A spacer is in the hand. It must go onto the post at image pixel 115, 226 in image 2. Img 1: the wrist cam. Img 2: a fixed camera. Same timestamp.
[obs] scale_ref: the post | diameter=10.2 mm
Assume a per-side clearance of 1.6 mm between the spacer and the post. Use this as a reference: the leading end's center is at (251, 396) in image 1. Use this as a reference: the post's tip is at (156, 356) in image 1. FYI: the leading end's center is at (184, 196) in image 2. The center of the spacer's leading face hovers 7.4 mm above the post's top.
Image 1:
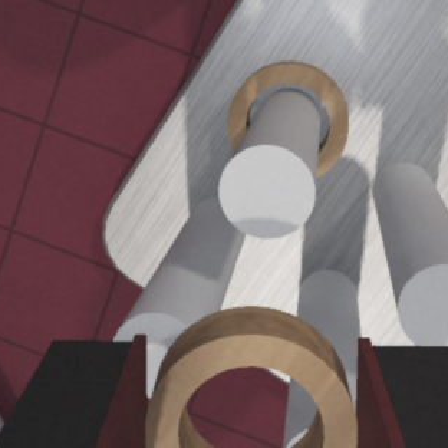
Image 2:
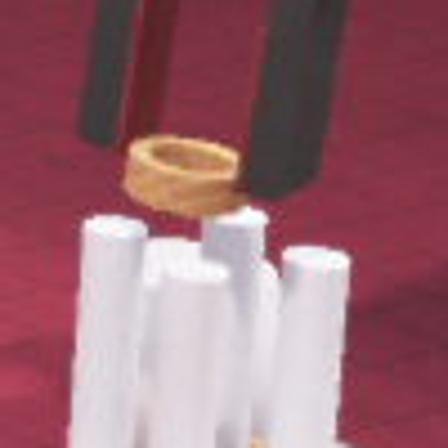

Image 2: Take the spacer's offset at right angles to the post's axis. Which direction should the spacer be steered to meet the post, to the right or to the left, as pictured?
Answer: It should be steered to the left.
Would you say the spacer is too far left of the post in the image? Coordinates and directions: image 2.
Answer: No
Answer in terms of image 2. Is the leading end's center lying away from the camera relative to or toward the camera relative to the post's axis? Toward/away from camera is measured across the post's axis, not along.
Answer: toward
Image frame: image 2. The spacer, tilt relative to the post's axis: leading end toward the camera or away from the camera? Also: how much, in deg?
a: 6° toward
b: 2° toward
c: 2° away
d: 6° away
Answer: c
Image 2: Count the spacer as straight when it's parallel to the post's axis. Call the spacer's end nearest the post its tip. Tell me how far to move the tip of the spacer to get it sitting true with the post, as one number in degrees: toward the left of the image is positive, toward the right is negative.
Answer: -5°
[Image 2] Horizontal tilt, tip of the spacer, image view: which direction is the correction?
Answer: Right
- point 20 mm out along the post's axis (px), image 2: (124, 107)
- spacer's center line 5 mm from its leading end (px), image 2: (189, 167)
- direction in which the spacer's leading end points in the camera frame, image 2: [-0.11, 0.97, 0.23]
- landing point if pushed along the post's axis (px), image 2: (181, 241)
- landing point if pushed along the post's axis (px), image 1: (258, 361)
